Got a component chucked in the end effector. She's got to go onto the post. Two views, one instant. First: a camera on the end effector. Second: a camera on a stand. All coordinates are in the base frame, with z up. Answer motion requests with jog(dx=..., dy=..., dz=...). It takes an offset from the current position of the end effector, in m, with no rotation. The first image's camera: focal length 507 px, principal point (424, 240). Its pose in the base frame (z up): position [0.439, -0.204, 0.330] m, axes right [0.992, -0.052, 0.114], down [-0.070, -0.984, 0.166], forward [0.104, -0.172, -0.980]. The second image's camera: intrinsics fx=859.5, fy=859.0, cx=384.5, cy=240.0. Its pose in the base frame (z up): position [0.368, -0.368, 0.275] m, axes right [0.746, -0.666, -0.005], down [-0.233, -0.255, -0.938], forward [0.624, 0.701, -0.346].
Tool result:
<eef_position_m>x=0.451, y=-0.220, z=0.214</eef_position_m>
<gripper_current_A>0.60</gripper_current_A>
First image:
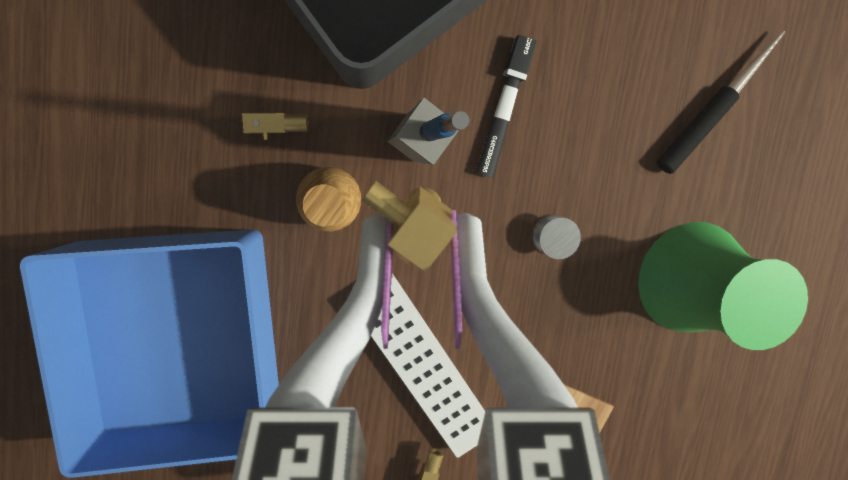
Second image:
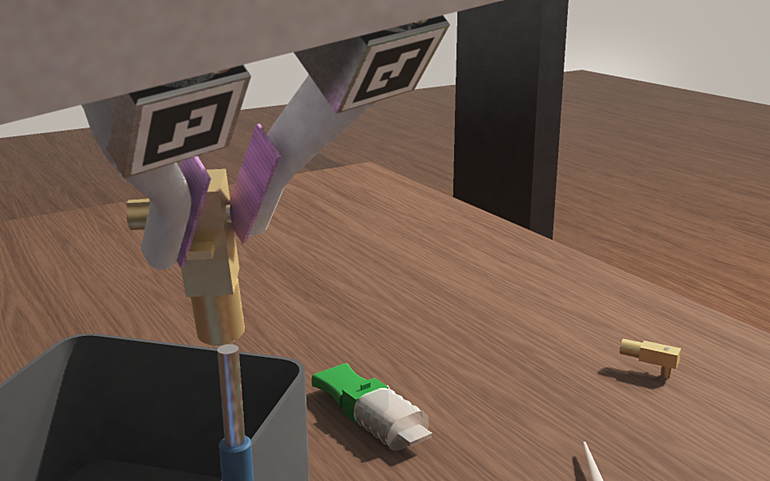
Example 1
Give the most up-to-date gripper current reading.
0.60 A
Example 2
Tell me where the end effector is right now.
x=0.451, y=-0.220, z=0.214
